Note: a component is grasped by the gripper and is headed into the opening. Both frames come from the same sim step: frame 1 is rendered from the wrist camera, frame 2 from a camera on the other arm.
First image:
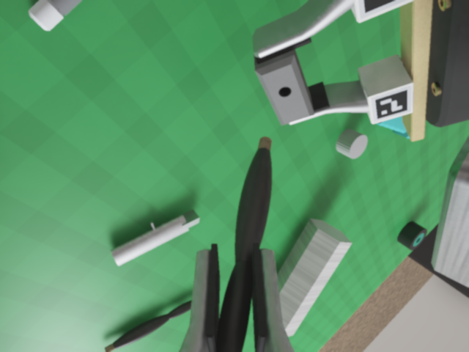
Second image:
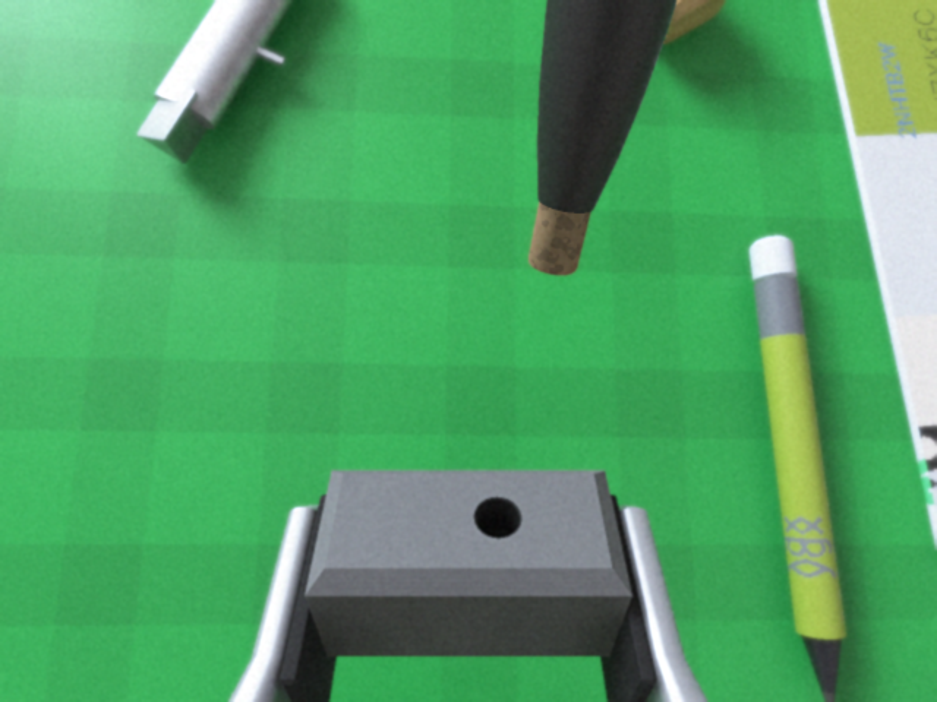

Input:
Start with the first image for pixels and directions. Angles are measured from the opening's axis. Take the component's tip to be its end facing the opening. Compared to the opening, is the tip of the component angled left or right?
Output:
Right.

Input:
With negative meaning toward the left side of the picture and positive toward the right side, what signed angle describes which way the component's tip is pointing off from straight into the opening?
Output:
+10°

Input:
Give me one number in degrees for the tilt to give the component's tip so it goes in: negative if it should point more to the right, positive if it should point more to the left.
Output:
+10°

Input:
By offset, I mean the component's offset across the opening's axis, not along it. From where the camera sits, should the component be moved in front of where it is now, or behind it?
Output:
behind

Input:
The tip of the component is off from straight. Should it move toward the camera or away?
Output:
toward

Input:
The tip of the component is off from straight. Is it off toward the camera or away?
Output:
away

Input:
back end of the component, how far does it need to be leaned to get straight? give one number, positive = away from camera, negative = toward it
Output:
+5°

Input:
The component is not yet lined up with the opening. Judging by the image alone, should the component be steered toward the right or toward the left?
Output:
Toward the right
